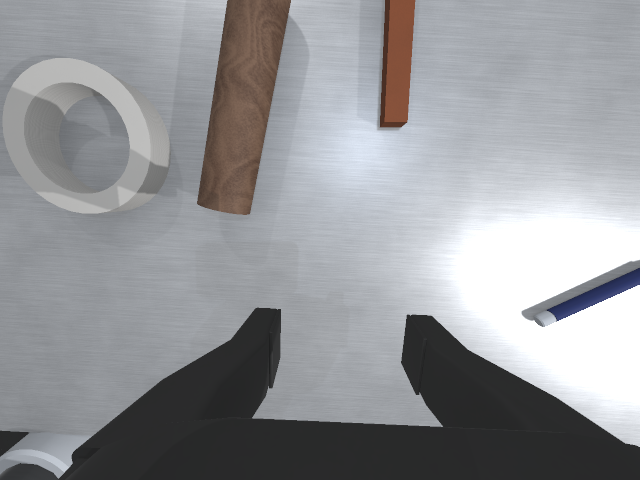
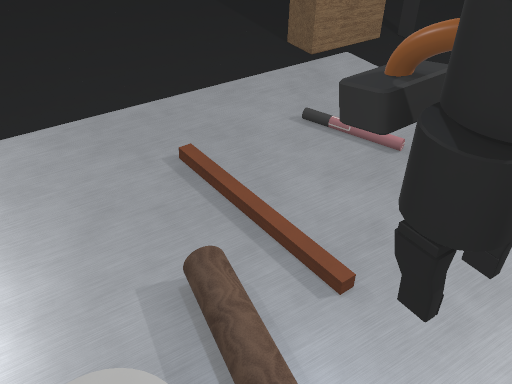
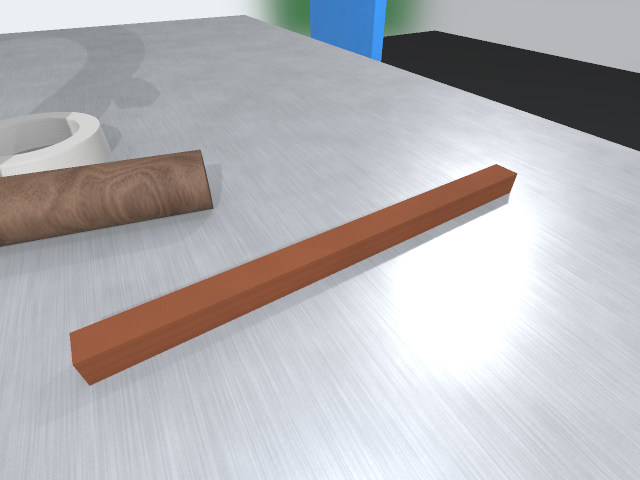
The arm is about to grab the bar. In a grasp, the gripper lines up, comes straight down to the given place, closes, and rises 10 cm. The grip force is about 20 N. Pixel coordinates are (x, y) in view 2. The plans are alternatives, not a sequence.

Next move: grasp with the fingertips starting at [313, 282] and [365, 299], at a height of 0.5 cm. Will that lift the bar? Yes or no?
No

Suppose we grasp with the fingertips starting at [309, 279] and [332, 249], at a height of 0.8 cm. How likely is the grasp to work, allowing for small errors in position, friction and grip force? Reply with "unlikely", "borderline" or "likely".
likely

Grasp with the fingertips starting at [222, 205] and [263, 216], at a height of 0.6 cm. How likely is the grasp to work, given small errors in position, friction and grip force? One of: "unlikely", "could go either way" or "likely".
unlikely
